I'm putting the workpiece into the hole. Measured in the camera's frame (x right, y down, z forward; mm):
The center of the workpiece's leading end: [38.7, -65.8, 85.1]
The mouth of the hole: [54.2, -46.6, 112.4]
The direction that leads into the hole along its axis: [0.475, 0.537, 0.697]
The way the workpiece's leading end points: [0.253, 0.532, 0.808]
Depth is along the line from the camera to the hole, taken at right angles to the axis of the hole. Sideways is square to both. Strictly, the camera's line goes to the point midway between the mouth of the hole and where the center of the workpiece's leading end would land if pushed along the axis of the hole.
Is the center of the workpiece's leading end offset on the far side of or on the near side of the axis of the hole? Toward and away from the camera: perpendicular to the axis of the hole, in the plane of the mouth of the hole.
Near side
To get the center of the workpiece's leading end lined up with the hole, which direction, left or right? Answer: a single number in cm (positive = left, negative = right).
0.24
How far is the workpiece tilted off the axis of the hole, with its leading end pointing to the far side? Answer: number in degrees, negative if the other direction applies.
2
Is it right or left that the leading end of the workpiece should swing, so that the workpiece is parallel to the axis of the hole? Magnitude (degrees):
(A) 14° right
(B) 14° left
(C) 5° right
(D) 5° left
A
